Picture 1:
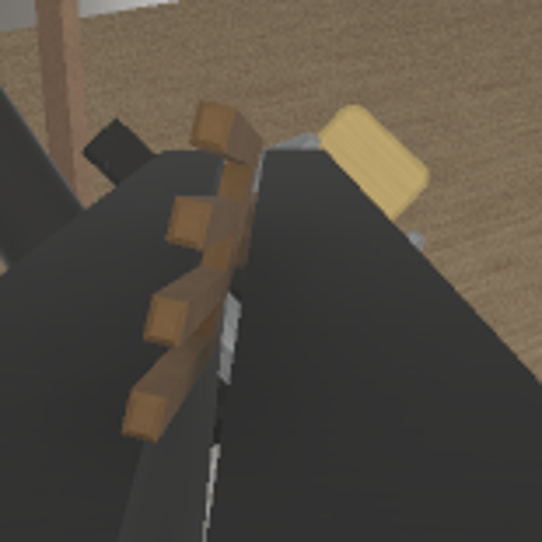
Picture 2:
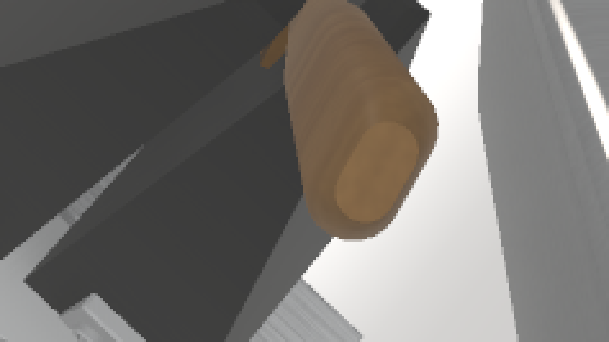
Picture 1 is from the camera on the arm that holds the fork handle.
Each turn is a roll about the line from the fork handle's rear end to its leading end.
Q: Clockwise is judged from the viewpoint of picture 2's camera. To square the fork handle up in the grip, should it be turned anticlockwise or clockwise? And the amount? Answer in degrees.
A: Clockwise, 14°
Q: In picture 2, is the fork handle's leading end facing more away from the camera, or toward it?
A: Toward
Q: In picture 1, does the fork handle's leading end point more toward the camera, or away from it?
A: Away
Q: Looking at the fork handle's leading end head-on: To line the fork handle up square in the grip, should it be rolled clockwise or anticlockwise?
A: Clockwise
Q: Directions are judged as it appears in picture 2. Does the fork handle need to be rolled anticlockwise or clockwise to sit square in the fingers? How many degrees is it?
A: Clockwise, 14°
